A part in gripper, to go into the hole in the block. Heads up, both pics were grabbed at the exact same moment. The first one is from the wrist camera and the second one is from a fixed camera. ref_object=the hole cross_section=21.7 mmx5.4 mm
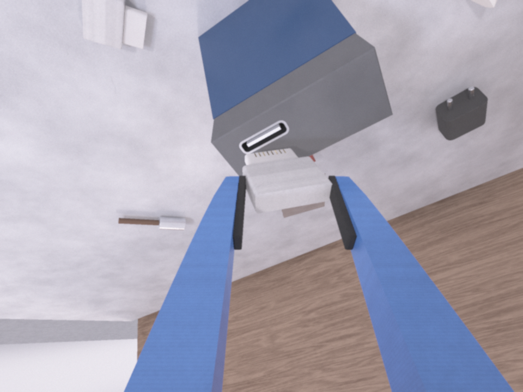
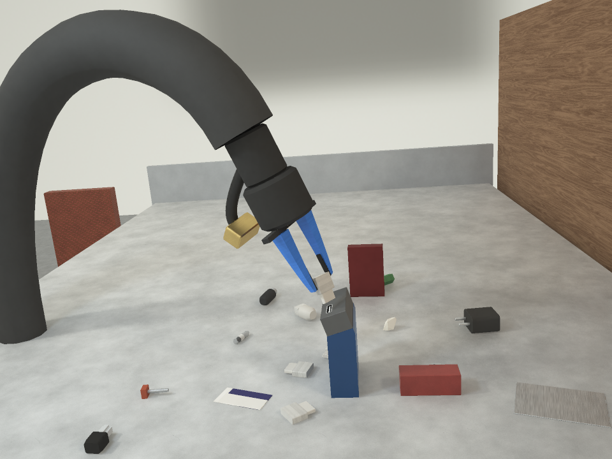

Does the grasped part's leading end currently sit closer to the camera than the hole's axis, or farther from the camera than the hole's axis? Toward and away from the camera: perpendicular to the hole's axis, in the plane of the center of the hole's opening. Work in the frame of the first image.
farther
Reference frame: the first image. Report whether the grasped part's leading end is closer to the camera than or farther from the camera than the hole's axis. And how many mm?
farther, 4 mm
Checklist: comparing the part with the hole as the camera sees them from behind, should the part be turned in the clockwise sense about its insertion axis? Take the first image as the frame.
No
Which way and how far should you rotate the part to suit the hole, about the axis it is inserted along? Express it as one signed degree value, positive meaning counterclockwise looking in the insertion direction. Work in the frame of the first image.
+30°
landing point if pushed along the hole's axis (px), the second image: (332, 307)
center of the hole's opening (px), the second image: (329, 308)
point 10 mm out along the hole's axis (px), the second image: (326, 301)
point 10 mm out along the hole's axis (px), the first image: (265, 150)
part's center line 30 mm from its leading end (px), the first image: (292, 194)
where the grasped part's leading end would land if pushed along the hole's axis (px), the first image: (266, 144)
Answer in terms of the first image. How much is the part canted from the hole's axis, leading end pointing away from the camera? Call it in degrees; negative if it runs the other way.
5
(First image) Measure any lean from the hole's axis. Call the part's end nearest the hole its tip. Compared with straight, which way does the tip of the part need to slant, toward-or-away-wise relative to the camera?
Toward the camera
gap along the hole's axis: 9 mm
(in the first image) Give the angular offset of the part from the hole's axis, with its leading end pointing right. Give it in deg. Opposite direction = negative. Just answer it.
-12
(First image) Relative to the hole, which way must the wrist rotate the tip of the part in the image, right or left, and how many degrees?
Right, 12 degrees
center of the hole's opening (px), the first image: (263, 137)
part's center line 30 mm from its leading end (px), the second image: (320, 276)
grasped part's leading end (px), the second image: (329, 301)
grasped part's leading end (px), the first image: (268, 155)
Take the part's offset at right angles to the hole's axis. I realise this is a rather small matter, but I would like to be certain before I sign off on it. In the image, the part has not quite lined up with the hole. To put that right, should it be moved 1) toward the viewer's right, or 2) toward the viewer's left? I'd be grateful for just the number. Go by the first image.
2
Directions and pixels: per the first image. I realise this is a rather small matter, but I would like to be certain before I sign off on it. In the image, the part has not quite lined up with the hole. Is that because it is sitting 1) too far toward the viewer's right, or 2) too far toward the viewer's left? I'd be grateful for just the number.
1
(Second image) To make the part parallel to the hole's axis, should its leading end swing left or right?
right
